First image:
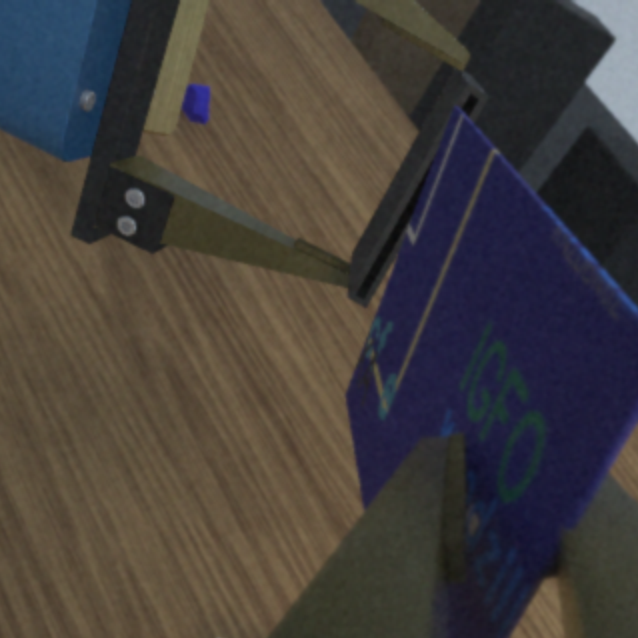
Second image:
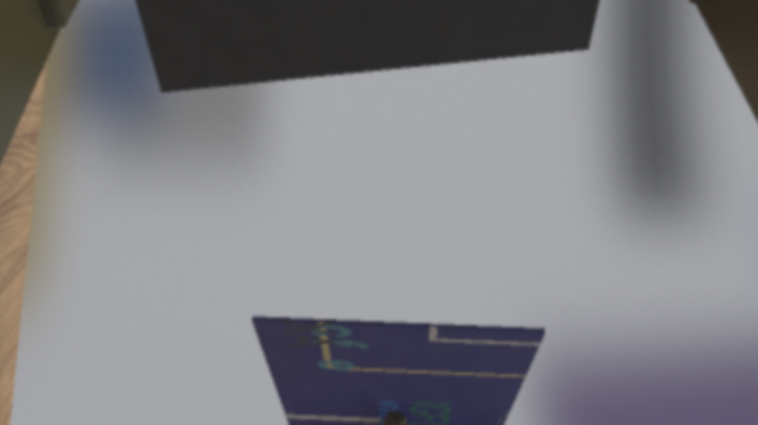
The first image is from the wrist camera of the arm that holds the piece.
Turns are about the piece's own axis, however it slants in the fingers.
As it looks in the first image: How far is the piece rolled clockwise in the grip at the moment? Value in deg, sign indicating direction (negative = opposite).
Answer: 27

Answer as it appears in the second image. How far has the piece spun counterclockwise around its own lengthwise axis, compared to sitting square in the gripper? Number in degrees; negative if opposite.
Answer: 27

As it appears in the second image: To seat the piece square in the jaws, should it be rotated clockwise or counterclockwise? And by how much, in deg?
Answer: clockwise, 27°
